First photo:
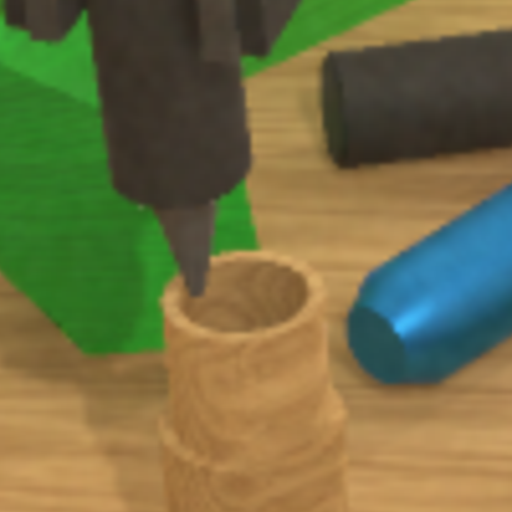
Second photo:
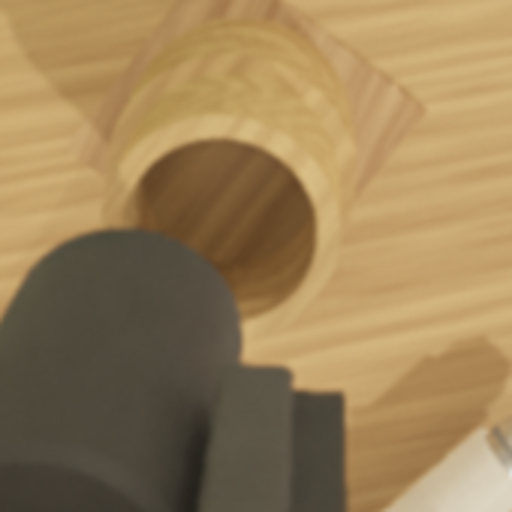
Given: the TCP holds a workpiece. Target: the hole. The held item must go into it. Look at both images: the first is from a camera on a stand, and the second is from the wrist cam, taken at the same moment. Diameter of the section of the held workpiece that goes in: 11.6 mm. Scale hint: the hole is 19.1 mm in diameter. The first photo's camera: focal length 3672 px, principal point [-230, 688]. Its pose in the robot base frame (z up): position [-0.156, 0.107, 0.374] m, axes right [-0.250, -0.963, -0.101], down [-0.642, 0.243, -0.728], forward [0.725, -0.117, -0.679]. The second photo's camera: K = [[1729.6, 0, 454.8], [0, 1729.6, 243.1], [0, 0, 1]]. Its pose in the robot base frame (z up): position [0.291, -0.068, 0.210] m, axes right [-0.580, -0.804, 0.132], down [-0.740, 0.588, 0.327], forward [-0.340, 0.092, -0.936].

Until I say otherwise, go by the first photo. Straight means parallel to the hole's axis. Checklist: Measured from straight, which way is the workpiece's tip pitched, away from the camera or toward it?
The tip is pitched 1.8° away from the camera.
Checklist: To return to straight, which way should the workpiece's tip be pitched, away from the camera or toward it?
The tip should be pitched 1.8° toward the camera.
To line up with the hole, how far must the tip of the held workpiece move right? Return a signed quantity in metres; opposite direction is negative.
0.0065
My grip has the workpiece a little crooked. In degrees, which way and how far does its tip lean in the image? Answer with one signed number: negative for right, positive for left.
-2.3°
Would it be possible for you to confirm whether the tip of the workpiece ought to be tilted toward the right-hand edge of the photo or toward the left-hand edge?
It ought to be tilted toward the left-hand edge.
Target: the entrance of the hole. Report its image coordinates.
[243, 295]
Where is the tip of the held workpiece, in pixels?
[197, 293]
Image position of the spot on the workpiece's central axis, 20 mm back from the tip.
[182, 177]
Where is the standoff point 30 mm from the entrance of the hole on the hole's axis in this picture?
[230, 115]
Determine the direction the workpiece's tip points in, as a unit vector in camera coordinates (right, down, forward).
[0.18, 0.74, 0.64]
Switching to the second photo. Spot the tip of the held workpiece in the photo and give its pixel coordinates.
[156, 255]
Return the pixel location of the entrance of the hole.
[220, 232]
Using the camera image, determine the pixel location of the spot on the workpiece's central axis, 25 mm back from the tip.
[120, 353]
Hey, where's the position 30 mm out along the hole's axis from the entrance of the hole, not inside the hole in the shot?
[199, 334]
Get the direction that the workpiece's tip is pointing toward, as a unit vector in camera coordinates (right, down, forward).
[-0.04, -0.32, 0.95]
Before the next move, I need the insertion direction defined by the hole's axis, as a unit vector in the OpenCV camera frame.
[-0.07, -0.28, 0.96]
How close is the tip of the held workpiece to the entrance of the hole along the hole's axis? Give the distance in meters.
0.0009 m
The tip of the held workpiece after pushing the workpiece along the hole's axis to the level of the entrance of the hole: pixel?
[157, 252]
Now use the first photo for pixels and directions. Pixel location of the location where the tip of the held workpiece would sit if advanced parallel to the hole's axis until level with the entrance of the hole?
[197, 298]
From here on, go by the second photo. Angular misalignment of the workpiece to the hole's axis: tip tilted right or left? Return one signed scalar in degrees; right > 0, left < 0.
0.9
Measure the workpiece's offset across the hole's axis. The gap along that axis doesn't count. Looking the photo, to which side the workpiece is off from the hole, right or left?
Left
